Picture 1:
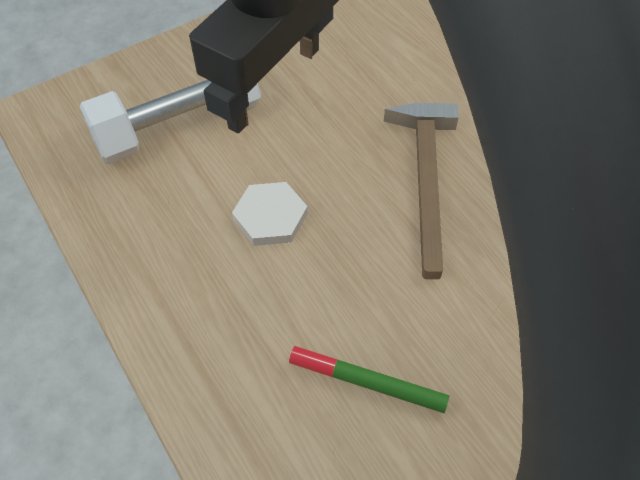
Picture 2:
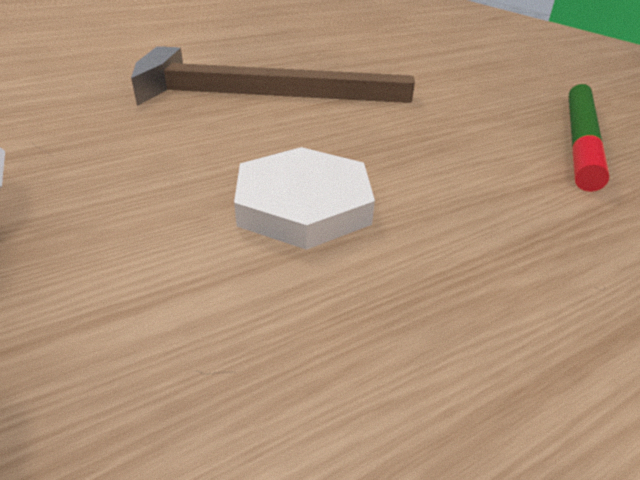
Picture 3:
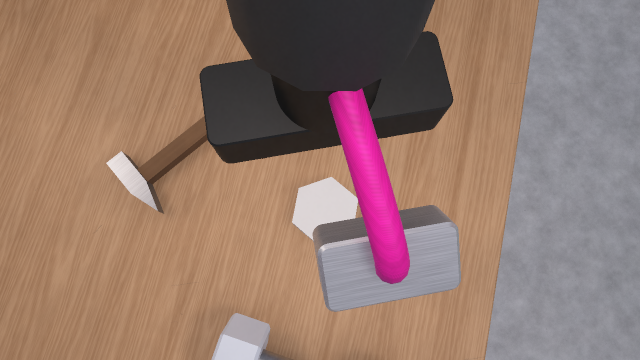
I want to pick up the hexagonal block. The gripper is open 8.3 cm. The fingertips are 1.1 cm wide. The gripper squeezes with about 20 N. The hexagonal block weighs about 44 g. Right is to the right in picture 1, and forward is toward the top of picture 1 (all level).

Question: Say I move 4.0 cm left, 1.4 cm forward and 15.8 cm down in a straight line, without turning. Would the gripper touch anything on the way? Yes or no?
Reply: No
